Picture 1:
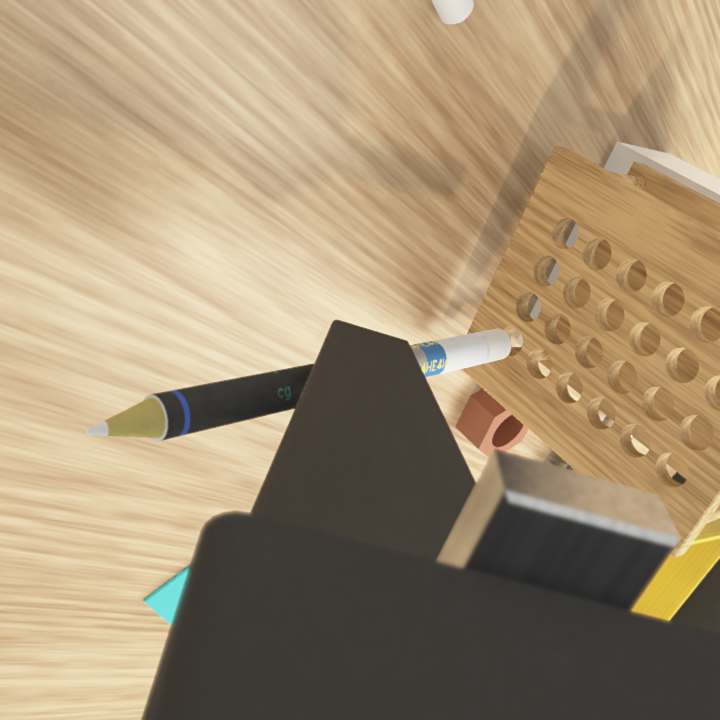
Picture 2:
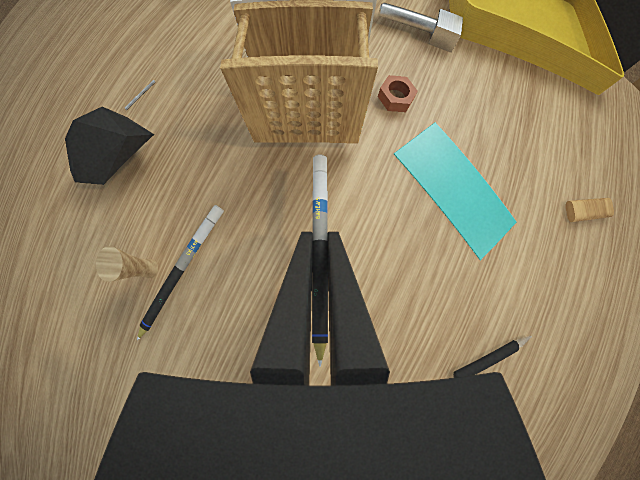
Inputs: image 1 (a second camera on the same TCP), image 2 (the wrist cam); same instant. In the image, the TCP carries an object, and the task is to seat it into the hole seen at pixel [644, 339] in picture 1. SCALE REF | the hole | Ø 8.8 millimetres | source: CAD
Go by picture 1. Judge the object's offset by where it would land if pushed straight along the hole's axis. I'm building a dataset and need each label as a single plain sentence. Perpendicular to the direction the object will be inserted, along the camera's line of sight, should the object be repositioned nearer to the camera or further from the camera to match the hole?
It should be repositioned nearer to the camera.
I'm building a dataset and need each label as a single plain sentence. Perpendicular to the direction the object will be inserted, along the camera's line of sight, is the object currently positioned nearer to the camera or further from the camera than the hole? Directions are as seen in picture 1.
It is positioned further from the camera.
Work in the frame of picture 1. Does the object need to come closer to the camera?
Yes.
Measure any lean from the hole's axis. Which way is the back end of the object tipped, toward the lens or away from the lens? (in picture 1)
Toward the lens
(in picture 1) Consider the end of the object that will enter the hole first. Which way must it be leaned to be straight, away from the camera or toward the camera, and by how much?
Toward the camera, 5°
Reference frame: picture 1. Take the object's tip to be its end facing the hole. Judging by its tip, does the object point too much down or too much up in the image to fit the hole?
up
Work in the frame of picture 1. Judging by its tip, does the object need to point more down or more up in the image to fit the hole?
down
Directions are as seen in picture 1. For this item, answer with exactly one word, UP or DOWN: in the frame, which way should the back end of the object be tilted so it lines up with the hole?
UP
